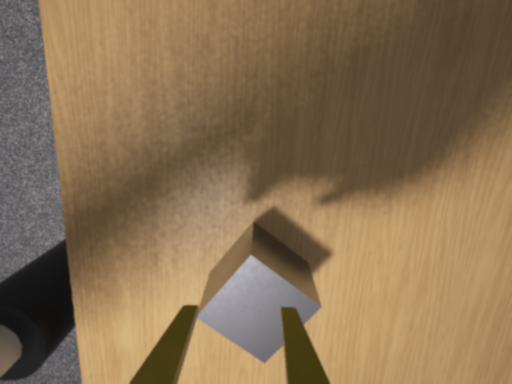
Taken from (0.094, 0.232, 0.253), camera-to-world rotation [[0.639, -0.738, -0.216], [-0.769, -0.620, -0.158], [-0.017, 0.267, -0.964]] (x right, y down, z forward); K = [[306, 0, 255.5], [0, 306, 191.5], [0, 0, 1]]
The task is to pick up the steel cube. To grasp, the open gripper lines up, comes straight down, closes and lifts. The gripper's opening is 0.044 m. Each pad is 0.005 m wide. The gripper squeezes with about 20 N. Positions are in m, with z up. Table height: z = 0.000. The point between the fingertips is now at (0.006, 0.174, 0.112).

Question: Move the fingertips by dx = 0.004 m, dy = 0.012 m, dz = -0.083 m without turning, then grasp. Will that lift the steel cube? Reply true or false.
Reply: false

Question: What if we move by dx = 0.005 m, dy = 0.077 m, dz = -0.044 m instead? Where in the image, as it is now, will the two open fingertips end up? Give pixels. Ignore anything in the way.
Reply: (120, 190) and (189, 192)

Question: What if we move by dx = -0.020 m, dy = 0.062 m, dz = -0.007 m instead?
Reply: (87, 259) and (168, 260)

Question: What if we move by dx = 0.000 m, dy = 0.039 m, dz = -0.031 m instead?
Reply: (157, 240) and (228, 241)

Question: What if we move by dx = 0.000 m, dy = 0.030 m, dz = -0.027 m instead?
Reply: (167, 252) and (240, 254)
